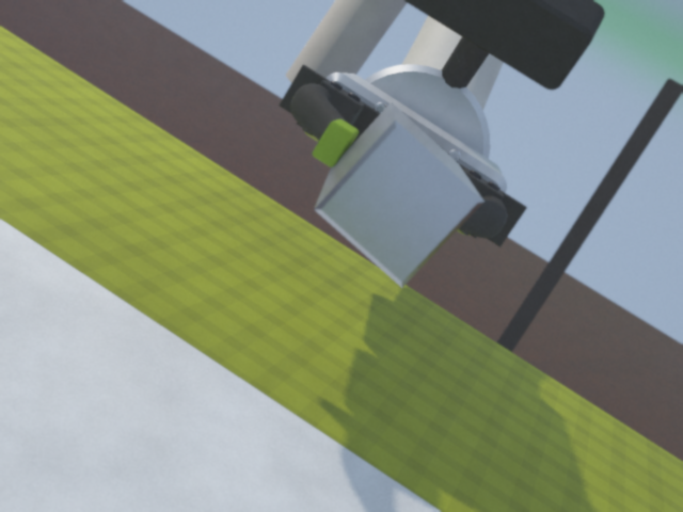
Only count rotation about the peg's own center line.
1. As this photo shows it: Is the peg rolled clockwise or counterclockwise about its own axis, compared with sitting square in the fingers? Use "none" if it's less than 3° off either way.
Clockwise
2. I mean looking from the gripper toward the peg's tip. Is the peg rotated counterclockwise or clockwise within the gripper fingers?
Counterclockwise
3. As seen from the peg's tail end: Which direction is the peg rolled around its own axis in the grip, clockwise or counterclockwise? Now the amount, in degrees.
Counterclockwise, 10.1°
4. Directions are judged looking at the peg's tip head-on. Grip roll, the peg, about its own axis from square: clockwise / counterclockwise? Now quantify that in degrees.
Clockwise, 10.1°
